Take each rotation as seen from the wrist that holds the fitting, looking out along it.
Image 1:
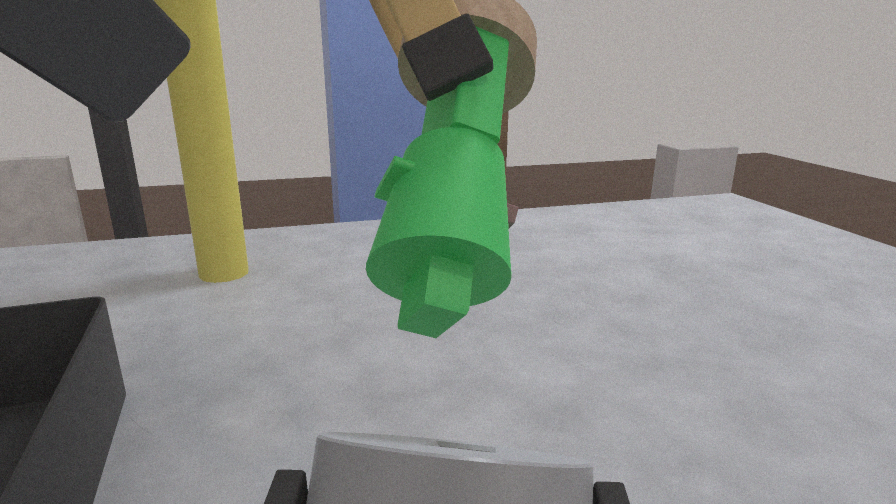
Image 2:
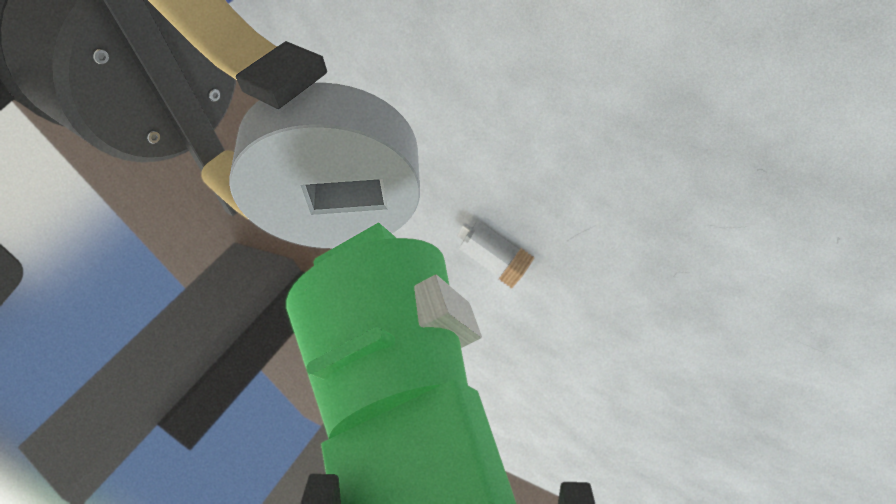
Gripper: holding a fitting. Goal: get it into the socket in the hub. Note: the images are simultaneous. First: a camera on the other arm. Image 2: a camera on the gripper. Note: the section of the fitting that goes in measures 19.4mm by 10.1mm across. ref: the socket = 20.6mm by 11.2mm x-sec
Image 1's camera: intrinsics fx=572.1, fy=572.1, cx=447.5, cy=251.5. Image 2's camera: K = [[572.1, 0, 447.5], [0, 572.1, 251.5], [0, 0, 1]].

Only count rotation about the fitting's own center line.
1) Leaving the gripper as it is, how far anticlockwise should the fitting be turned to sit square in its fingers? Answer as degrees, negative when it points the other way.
-27
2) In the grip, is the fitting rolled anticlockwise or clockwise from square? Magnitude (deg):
Anticlockwise, 27 degrees
